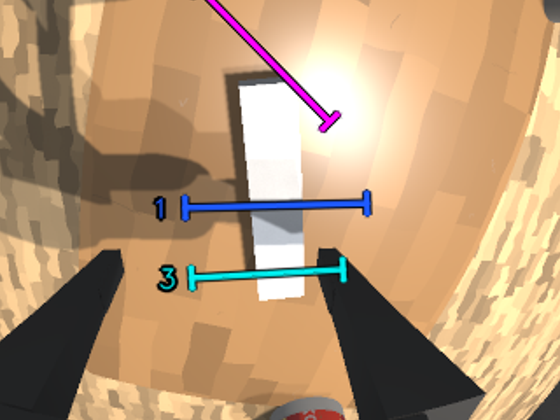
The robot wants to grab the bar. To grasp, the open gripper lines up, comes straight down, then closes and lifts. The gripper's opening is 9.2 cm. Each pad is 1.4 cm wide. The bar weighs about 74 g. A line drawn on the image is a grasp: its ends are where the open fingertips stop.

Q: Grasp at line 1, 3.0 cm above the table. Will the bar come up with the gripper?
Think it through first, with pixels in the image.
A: Open fingertips: (185, 207) and (367, 203)
Way in: clear.
Between the pads: nothing. They close 0.5 cm short of it.
Answer: No.
